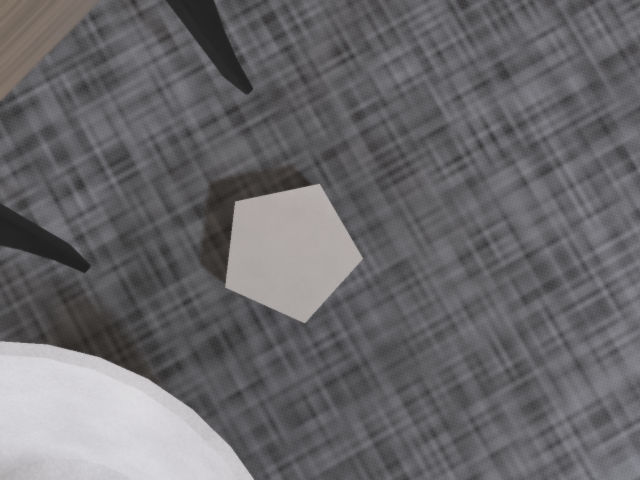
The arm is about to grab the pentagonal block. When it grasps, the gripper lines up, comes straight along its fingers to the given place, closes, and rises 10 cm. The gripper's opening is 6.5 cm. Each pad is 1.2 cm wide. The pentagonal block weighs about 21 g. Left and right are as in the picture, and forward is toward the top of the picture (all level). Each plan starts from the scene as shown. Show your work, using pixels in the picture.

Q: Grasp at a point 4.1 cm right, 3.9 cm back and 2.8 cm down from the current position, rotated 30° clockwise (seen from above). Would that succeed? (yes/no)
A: Open fingertips: (206, 341) and (404, 276)
Their height above the table: 1.6 cm
Way in: clear.
The fingers overlap it by 0.4 cm from their tips.
They meet a corner or a slope.
That's too steep for friction to hold.
Answer: no

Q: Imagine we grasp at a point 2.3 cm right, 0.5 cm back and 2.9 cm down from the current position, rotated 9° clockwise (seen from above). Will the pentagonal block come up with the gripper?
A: Open fingertips: (168, 266) and (327, 136)
Their height above the table: 1.6 cm
Way in: clear.
The fingers overlap it by 0.3 cm from their tips.
They meet a corner or a slope.
That's too steep for friction to hold.
Answer: No

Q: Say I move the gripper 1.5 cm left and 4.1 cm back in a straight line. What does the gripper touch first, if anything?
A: Path of the gripper's tip: (159, 170) to (104, 316)
Height above the table: 4.4 cm to 4.4 cm
After 2.3 cm, a finger hits the bowl at (18, 346).
Answer: The bowl
